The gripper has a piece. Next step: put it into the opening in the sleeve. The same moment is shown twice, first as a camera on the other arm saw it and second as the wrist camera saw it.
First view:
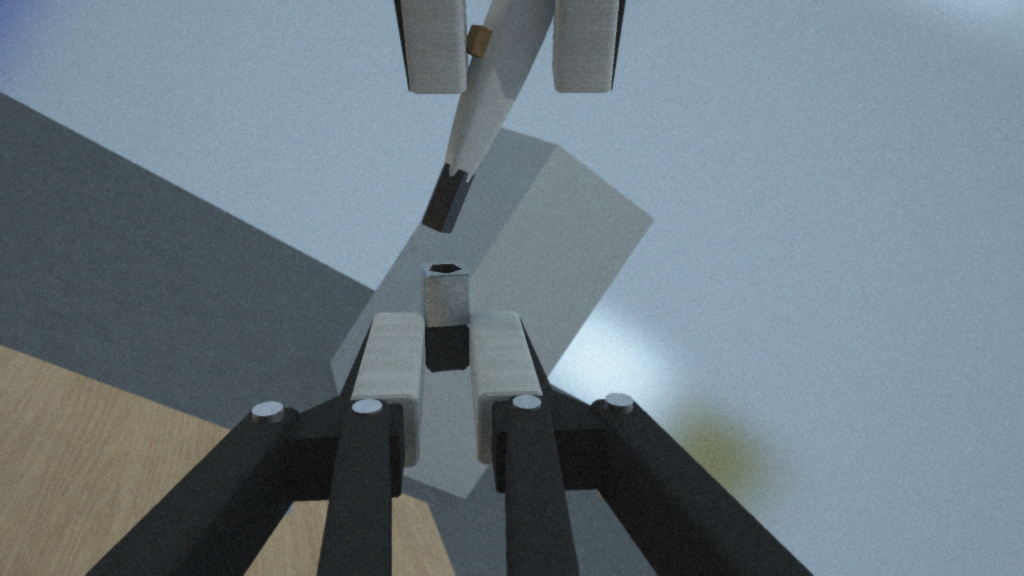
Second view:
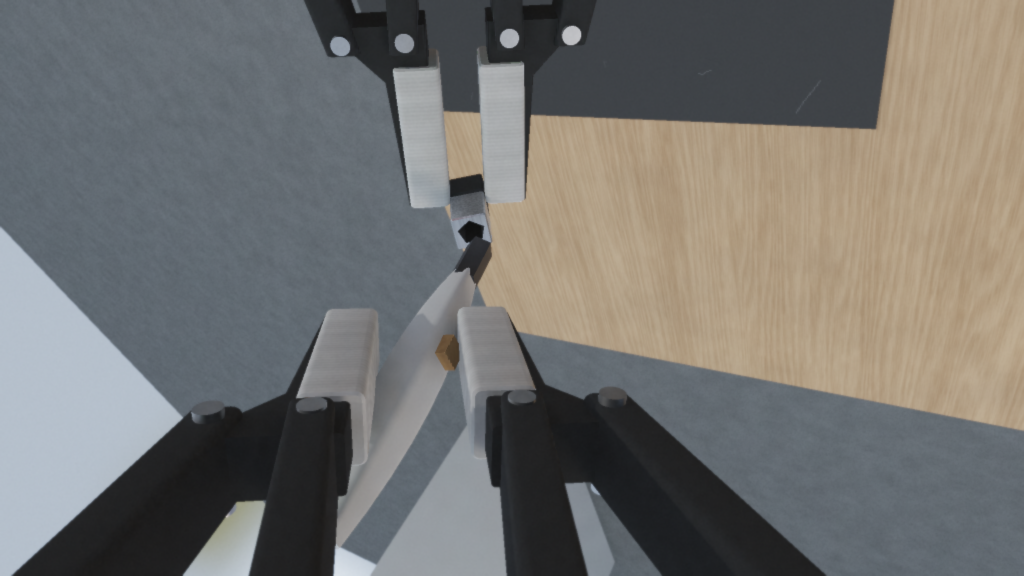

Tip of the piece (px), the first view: [434, 227]
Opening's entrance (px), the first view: [444, 268]
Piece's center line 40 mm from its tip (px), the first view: [506, 49]
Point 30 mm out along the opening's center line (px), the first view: [443, 132]
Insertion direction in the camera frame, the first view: [-0.03, 0.95, 0.33]
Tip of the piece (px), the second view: [480, 247]
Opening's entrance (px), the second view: [471, 232]
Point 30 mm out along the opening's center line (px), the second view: [476, 301]
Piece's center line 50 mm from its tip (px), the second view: [404, 391]
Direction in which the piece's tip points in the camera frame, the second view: [0.29, -0.66, 0.70]
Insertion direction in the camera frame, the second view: [-0.09, -0.63, 0.77]
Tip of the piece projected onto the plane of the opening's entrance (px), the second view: [479, 226]
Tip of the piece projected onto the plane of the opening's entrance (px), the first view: [435, 270]

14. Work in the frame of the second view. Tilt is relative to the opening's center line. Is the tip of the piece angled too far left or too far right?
Too far right

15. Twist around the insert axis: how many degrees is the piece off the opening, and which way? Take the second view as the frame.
11°, counterclockwise

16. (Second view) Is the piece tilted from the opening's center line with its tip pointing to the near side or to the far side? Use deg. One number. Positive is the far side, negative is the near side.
-4

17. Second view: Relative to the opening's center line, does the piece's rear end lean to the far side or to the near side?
Far side

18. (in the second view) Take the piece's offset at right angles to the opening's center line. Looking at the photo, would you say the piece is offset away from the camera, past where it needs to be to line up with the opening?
No

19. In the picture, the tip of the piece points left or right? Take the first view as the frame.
left

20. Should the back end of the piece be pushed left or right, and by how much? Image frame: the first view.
Left, 22°

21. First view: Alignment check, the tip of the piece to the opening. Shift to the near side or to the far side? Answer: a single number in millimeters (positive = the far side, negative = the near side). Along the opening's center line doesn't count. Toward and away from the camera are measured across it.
1.7
